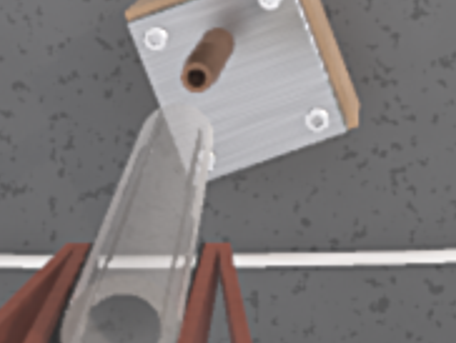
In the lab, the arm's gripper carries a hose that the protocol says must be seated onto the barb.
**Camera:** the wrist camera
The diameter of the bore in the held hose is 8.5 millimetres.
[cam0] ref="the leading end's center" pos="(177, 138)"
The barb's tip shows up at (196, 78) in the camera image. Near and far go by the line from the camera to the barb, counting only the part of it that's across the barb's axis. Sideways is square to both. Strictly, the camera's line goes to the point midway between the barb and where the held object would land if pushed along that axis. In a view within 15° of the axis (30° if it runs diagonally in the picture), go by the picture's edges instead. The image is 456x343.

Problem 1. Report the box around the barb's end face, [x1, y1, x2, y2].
[180, 62, 211, 93]
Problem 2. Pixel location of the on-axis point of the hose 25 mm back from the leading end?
(156, 211)
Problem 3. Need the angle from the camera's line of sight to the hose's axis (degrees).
23°
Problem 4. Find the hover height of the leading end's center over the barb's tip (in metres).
0.0225 m
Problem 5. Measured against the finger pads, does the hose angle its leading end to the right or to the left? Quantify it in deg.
Left, 7°
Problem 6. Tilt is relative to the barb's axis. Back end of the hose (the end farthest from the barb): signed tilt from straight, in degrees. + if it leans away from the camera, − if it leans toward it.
-5°
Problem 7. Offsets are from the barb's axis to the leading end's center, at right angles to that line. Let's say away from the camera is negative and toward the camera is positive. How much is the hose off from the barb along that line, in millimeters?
-1.1 mm
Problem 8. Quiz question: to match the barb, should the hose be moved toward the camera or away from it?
Toward it
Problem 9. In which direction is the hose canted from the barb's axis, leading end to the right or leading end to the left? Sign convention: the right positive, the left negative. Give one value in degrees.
-6
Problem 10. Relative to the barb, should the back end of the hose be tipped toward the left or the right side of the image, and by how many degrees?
Toward the left side, 6 degrees
